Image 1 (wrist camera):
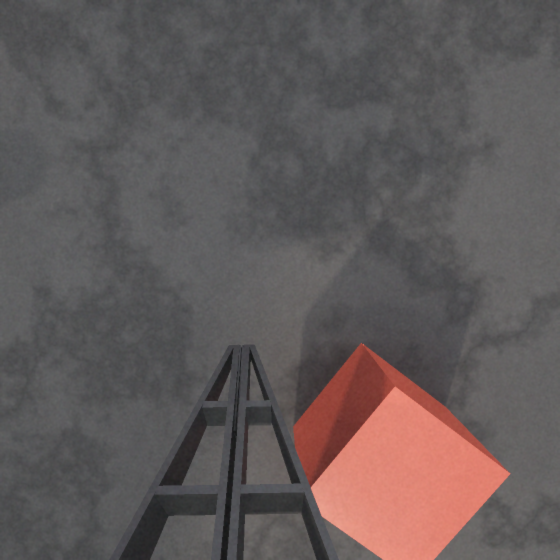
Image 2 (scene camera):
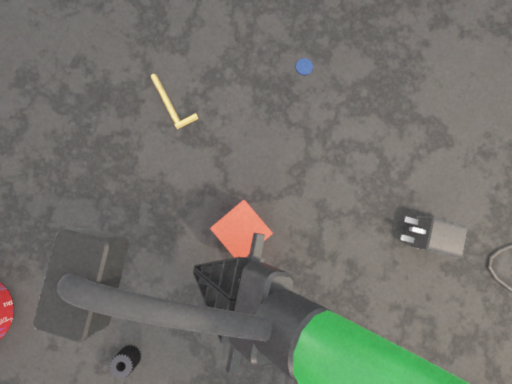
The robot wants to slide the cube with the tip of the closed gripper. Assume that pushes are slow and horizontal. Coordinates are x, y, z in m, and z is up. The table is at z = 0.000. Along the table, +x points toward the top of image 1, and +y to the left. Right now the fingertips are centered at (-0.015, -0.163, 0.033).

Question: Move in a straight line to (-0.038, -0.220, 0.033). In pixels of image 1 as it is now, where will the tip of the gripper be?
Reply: (410, 416)

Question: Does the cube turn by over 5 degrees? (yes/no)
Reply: yes

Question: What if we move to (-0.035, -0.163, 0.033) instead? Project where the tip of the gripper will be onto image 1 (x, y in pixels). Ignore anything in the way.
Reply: (243, 407)

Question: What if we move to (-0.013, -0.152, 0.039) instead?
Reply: (206, 349)
